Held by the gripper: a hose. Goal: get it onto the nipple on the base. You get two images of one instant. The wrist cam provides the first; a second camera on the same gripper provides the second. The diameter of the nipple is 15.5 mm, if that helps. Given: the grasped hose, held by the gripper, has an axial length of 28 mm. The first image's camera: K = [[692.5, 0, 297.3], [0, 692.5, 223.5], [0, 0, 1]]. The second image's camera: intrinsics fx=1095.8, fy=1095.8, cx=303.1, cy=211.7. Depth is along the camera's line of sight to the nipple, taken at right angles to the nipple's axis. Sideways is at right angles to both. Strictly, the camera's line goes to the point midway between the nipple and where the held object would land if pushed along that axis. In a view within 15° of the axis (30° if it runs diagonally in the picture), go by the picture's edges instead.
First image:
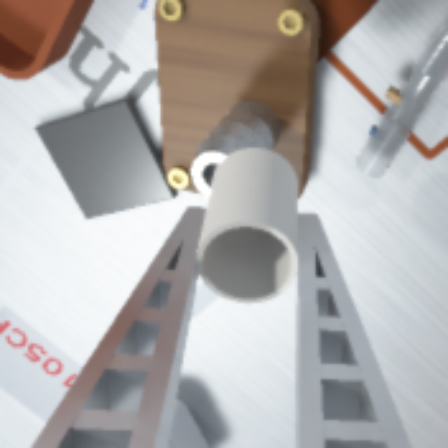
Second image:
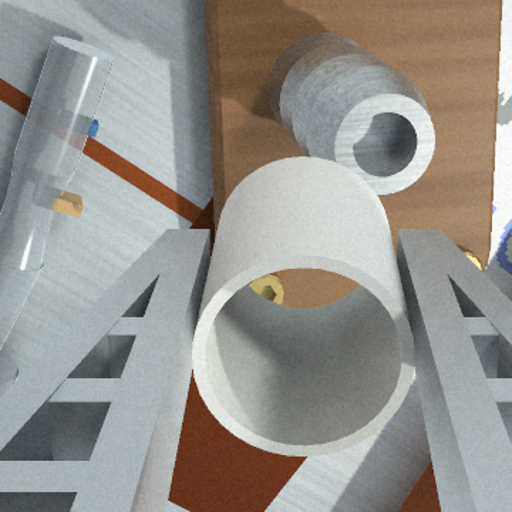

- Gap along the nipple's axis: 11.3 mm
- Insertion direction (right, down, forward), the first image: [0.23, -0.51, 0.83]
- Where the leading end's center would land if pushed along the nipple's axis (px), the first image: (269, 162)
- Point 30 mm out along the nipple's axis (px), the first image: (166, 245)
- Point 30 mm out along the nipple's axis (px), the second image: (486, 236)
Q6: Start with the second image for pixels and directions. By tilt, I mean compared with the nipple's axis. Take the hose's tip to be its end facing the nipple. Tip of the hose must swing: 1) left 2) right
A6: 1
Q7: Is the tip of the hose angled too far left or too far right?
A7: Too far right
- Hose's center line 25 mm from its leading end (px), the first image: (248, 254)
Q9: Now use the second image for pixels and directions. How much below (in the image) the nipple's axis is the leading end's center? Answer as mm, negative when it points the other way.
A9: 6.1
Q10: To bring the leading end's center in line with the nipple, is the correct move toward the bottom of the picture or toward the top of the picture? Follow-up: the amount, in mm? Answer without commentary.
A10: Up, 6.1 mm
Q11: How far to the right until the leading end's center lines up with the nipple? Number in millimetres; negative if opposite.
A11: 12.4
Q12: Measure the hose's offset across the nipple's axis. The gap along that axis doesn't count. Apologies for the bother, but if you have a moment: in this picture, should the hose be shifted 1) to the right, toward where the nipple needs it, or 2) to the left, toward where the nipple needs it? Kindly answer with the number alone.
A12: 1
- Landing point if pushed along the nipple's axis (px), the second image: (280, 203)
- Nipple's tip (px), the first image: (217, 176)
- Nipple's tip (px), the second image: (385, 144)
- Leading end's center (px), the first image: (255, 185)
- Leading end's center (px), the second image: (303, 238)
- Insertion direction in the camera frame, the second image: [-0.23, -0.33, 0.91]
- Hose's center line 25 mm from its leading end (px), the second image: (303, 343)
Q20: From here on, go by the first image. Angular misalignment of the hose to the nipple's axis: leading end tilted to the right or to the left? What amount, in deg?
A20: Left, 12°
